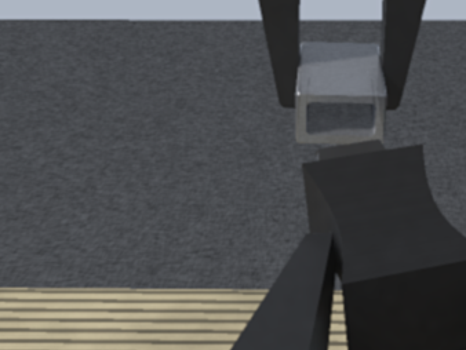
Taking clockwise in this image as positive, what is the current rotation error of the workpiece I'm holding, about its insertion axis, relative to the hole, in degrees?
-6°
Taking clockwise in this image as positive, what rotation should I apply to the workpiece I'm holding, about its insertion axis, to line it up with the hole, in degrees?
+6°
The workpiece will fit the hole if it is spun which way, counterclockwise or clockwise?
clockwise
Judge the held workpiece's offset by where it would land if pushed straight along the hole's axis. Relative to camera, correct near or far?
Near
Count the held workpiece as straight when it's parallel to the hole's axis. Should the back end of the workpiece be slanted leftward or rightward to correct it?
It should be slanted leftward.
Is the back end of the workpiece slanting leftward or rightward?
It slants rightward.
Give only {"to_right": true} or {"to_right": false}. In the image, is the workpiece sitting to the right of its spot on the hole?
{"to_right": true}
